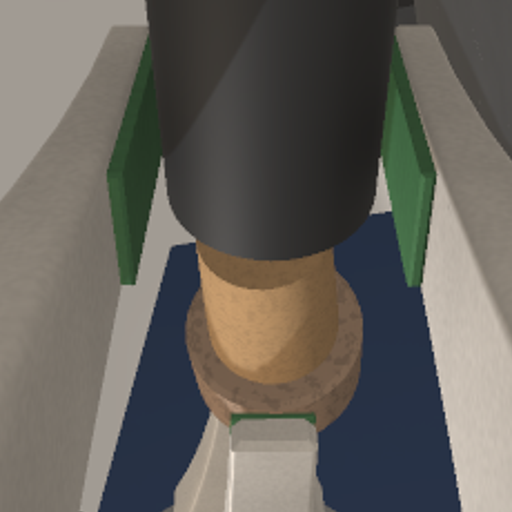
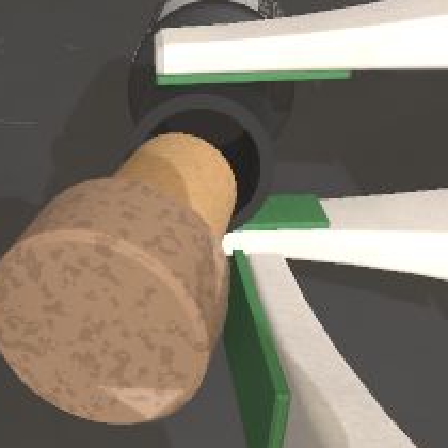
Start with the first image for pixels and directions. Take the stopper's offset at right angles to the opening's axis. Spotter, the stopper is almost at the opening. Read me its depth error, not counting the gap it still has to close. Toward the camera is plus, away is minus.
-2.5 mm
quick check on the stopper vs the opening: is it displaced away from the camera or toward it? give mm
away from the camera, 2.5 mm
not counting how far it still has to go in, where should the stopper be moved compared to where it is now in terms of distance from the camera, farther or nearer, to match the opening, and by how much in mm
nearer, 2.5 mm
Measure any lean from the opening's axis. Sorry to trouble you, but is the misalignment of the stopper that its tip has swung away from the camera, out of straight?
No
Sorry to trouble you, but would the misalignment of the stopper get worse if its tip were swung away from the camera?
No
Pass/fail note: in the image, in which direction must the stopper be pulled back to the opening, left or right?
Right
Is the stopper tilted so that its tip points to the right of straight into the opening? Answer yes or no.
no
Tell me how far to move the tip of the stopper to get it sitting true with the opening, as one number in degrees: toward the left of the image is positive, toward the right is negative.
-3°
